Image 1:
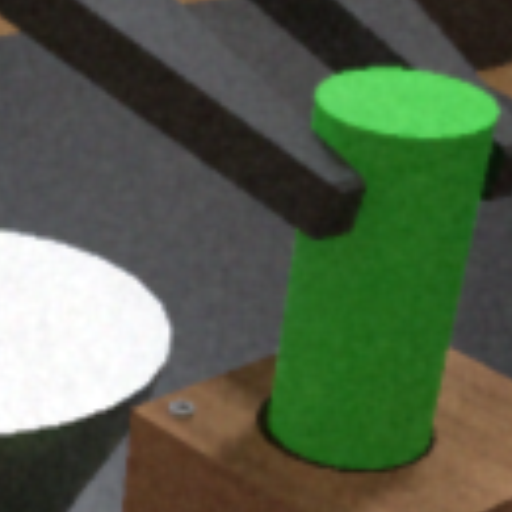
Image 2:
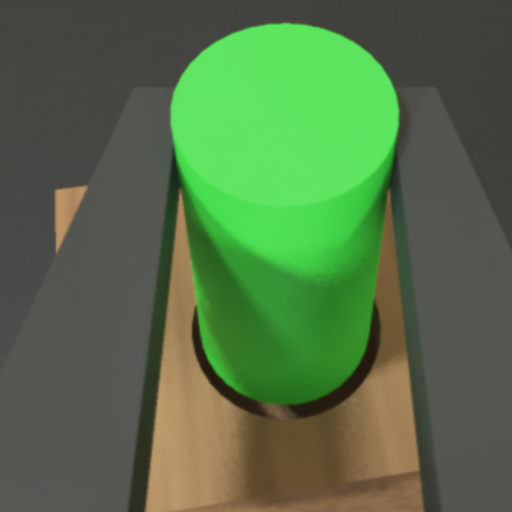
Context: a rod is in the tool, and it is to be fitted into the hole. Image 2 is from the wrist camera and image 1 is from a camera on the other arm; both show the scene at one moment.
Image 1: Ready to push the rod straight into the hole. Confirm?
Yes. It's lined up and straight, so push it straight in.

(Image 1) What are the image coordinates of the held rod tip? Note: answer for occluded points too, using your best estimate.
[349, 426]

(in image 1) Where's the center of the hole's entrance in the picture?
[345, 426]

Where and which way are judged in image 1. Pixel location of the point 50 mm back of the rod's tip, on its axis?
[404, 113]

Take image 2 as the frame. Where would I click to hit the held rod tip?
[284, 321]

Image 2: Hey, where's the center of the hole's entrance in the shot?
[286, 325]

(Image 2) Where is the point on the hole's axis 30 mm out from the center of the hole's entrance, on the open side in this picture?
[286, 217]

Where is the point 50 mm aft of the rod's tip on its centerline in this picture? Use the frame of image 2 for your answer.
[284, 117]

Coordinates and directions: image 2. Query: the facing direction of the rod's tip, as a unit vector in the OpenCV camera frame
[0.00, 0.66, 0.75]

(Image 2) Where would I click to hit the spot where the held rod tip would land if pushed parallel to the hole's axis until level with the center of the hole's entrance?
[284, 321]

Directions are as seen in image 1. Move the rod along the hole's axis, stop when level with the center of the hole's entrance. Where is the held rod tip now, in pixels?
[348, 427]
